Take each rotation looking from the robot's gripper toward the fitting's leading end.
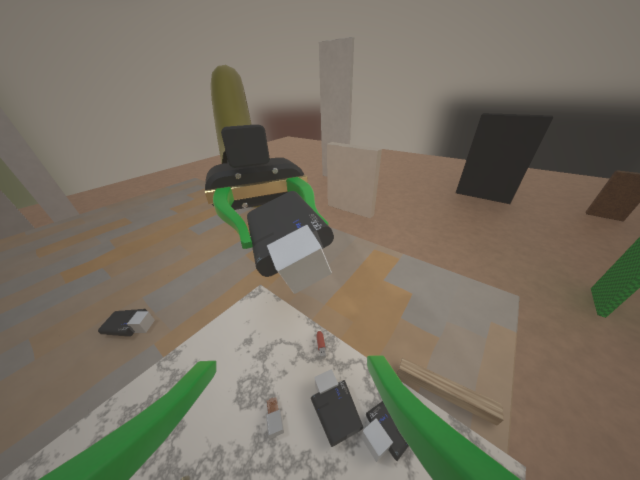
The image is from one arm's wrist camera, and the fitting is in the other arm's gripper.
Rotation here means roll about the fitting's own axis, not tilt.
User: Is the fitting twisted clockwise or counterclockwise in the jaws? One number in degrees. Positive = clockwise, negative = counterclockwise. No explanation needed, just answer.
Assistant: 19
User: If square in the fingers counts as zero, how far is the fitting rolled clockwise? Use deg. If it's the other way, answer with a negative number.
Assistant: 19
